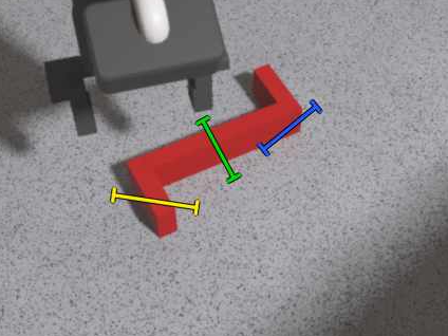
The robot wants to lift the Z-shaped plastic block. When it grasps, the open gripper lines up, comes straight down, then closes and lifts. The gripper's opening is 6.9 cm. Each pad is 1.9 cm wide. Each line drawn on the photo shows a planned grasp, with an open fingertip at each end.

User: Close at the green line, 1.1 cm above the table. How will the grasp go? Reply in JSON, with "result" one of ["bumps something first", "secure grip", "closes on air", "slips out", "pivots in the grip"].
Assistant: {"result": "secure grip"}
